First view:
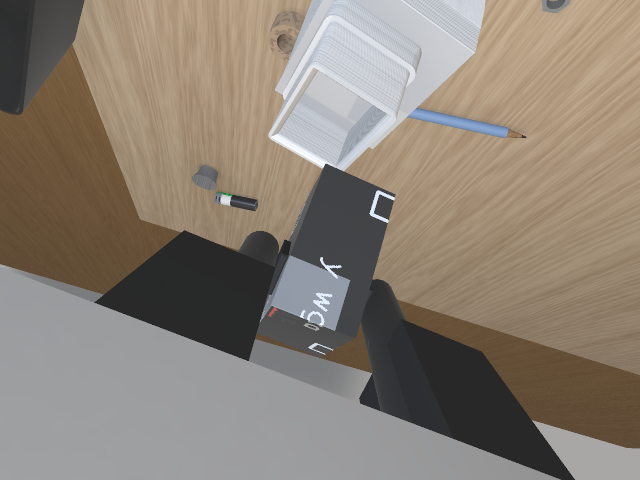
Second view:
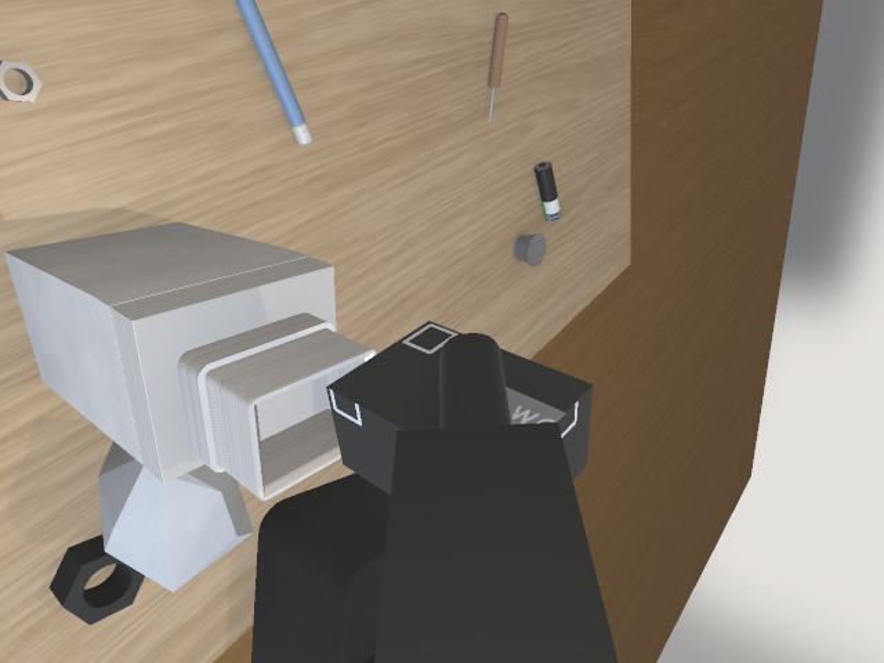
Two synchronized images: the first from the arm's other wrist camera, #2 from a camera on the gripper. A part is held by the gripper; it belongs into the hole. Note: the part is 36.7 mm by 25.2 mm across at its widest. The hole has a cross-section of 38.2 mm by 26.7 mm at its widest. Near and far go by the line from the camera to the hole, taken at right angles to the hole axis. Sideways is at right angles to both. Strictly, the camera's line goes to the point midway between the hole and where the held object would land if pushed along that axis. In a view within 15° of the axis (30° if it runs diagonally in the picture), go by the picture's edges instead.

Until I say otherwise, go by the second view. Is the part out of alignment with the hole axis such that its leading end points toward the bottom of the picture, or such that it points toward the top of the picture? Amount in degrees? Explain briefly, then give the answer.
Leading end at [386, 390]
10 mm back along its center line: [413, 403]
If it were straight, that would be at [413, 403]
The difference has a component of 0.0 px toward the bottom of the picture
At about 3.9 px/mm, that's 0.0 / 3.9 = 0.0 mm
Its back end leans asin(0.0 / 10) = 0° that way
Answer: 0 deg
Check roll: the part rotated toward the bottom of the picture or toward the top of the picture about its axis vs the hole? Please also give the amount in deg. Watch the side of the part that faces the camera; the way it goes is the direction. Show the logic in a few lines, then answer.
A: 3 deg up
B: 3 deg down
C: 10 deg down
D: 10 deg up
Across its leading end, its midline runs from [334, 427] to [432, 358]
Matched to the hole, that would run from [333, 416] to [432, 367]
So it's rolled about 10° toward the bottom of the picture
Answer: C
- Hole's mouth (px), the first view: [326, 128]
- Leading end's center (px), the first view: [343, 204]
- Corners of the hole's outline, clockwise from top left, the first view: [316, 74], [385, 118], [334, 169], [276, 137]
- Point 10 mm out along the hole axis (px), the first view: [318, 148]
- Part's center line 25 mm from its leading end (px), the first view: [322, 264]
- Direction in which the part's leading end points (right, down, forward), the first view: [0.30, -0.84, 0.45]
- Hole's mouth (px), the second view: [321, 422]
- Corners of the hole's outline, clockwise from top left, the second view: [261, 408], [369, 360], [370, 433], [269, 489]
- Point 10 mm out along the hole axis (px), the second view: [343, 435]
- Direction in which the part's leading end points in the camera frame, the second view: [-0.75, -0.30, 0.58]
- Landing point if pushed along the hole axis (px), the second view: [334, 363]
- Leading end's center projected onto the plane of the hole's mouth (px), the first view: [358, 159]
